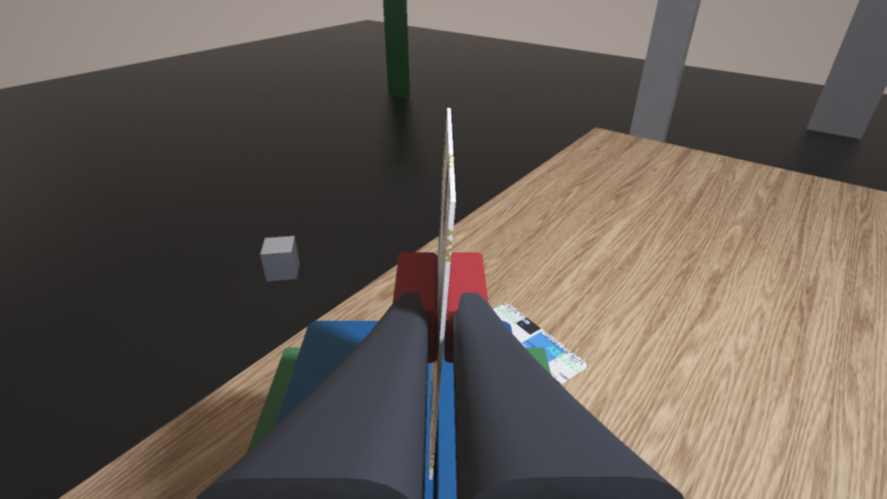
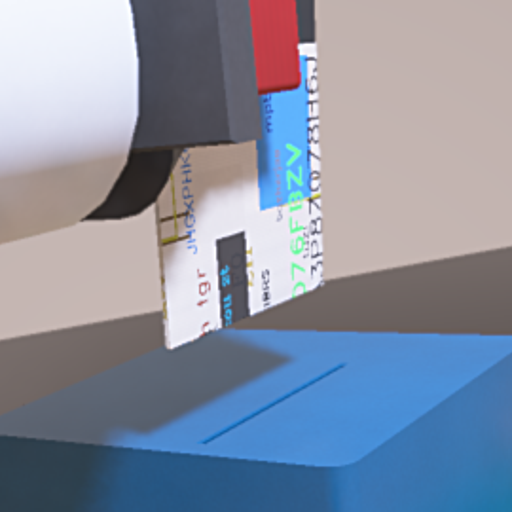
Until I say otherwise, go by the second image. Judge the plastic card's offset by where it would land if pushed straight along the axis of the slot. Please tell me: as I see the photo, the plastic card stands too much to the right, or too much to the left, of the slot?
Too much to the left
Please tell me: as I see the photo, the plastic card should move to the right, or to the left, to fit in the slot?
To the right
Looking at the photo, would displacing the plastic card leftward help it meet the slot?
No
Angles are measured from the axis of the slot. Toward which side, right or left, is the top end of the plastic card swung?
right
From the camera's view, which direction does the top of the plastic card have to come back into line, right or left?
Left
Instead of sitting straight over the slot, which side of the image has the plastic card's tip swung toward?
Left
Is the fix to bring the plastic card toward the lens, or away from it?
Away from the lens, 3 mm.
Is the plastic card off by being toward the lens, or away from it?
Toward the lens, 3 mm.
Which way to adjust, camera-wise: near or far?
Far.
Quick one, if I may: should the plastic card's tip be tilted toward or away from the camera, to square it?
Toward
